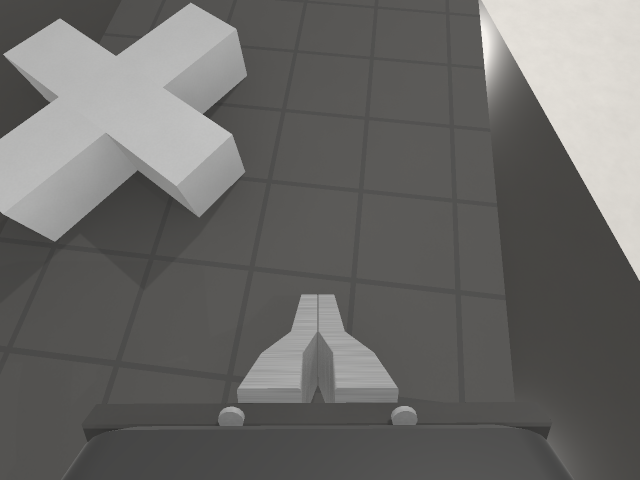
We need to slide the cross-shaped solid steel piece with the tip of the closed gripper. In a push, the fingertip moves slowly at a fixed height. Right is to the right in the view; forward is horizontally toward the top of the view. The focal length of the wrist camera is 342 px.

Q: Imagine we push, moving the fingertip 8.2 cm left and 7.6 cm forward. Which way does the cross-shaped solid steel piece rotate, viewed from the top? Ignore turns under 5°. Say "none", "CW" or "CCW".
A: CW

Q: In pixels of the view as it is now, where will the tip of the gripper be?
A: [124, 138]
